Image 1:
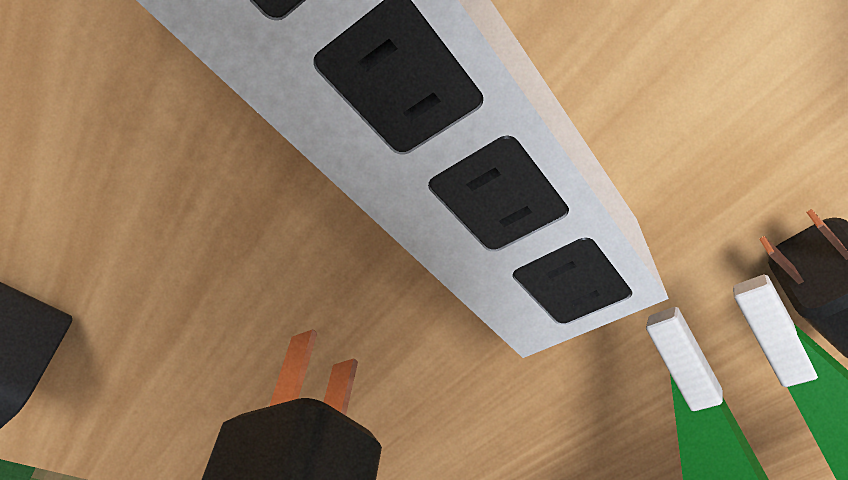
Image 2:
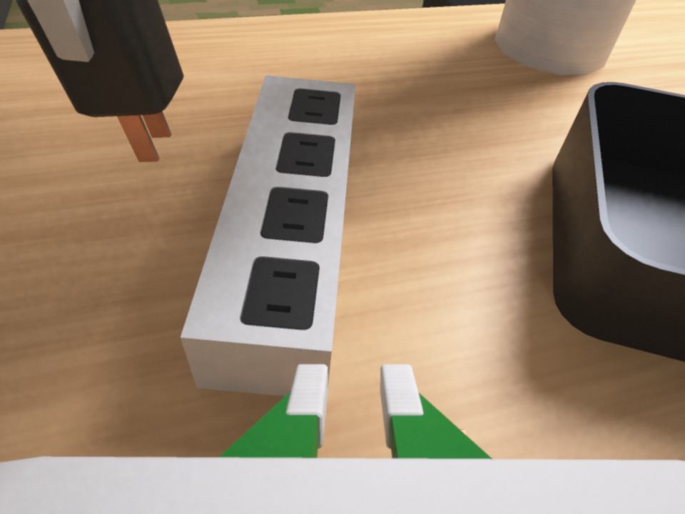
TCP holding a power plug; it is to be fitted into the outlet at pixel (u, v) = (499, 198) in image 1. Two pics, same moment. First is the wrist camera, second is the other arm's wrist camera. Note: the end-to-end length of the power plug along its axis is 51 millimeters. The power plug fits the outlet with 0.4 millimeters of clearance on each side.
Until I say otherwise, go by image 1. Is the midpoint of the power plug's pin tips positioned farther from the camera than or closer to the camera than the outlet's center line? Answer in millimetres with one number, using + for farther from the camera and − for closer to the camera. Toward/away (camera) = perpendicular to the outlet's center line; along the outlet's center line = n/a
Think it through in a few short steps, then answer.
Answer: Image 1: tip at (325, 348), outlet at (499, 198)
Image 2: tip at (156, 148), outlet at (295, 213)
Let g be the gap along the axis, d the offset away from image 1's camera, and s the offset to the right in image 1
s ≈ -36.4 mm
In image 1 it looks 25.9 mm out along the axis: 0.64 g + 0.75 d + 0.18 s = 25.9
In image 2 it looks 20.2 mm out along the axis: 0.72 g - 0.48 d - 0.5 s = 20.2
Solving: g = 20.2 mm, d = 26.1 mm
So: 26.1

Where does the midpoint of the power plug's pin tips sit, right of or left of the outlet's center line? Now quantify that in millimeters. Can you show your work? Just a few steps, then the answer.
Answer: Tip at (325, 348), outlet at (499, 198)
Gap along the axis ≈ 20.2 mm
Pushed straight in, it lands at (336, 278)
Its miss has a component of 161.2 px left
Scale that way ≈ 4.43 px/mm
Offset = 161.2 / 4.43 = 36.4 mm
So: left, 36.4 mm

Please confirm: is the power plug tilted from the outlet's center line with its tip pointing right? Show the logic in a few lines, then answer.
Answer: Tip at (325, 348)
20 mm back along its center line: (301, 437)
If it were straight, that would be at (313, 434)
The difference has a component of 13.2 px left
At about 5.24 px/mm, that's 13.2 / 5.24 = 2.5 mm
Its back end leans asin(2.5 / 20) = 7° that way, so its tip points right
So: yes

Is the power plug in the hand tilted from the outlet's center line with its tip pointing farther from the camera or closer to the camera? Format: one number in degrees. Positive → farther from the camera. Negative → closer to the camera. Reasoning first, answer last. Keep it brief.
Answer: Tip at (325, 348)
20 mm back along its center line: (301, 437)
If it were straight, that would be at (313, 434)
The difference has a component of 5.1 px farther from the camera
At about 2.66 px/mm, that's 5.1 / 2.66 = 1.9 mm
Its back end leans asin(1.9 / 20) = 5° that way, so its tip points closer to the camera
So: -5
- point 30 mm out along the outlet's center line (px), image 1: (516, 308)
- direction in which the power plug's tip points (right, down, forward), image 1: [0.13, -0.74, 0.66]
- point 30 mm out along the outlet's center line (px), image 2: (295, 141)
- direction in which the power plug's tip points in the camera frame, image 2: [0.09, 0.67, 0.74]
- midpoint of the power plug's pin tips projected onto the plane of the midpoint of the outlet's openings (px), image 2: (168, 196)

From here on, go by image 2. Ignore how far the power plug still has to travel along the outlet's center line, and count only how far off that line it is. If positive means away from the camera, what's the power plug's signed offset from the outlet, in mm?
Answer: +15.3 mm

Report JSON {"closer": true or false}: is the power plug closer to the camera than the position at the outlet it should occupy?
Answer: {"closer": false}
